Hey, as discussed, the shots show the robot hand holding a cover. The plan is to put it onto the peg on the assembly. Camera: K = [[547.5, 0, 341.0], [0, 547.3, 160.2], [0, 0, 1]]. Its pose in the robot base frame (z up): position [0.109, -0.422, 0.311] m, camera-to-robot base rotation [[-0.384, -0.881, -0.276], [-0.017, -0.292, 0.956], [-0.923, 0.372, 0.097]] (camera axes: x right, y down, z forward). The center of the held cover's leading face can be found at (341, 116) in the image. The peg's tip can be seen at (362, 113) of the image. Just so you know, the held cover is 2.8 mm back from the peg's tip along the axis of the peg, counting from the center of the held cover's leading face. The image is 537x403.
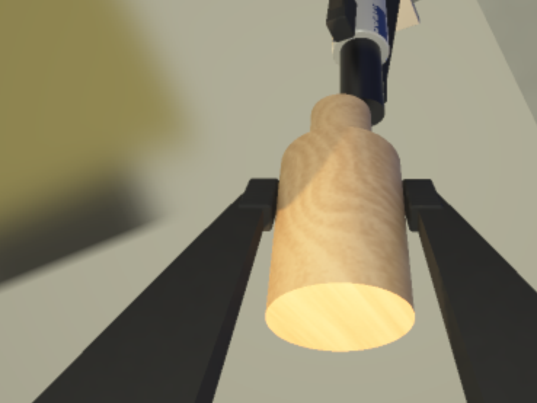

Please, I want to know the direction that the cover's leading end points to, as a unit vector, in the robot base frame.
[0.47, 0.86, -0.21]
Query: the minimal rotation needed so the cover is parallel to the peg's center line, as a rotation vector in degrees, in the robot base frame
[-2, 0, -6]
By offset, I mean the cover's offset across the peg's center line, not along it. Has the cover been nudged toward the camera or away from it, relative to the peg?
Toward it
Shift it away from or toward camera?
Away
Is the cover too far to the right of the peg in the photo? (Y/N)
N
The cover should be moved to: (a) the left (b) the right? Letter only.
b
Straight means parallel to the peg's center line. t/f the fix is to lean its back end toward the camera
false
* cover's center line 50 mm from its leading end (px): (340, 244)
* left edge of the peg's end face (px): (339, 114)
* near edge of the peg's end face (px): (362, 98)
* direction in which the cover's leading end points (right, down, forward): [0.00, -0.74, 0.67]
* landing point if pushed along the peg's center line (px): (340, 109)
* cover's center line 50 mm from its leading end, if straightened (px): (341, 255)
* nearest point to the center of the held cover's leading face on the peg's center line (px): (362, 120)
